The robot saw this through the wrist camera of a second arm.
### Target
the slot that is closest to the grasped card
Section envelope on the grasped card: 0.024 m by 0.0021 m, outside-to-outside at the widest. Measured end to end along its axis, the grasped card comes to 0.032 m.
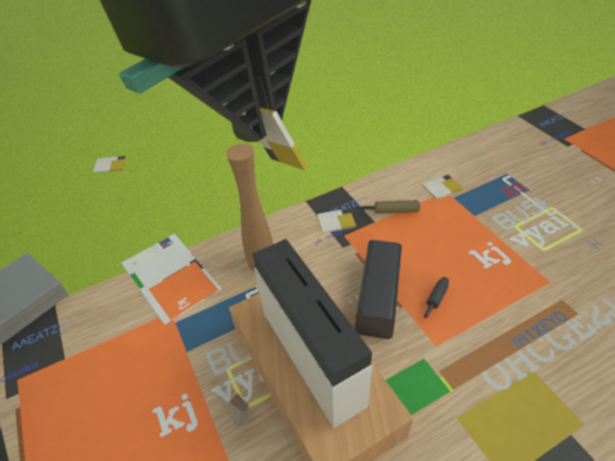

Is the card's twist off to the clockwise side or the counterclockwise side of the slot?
counterclockwise
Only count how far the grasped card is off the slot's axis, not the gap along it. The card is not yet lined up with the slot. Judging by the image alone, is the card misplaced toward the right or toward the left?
Toward the right
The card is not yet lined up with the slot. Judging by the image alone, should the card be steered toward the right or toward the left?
Toward the left
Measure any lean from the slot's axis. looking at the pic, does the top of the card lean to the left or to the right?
left
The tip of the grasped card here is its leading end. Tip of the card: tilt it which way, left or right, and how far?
21° to the left
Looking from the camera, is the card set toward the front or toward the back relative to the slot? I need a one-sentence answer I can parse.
It is set toward the front.
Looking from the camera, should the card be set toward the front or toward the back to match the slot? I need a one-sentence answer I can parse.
It should be set toward the back.
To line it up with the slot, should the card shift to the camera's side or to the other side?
the other side
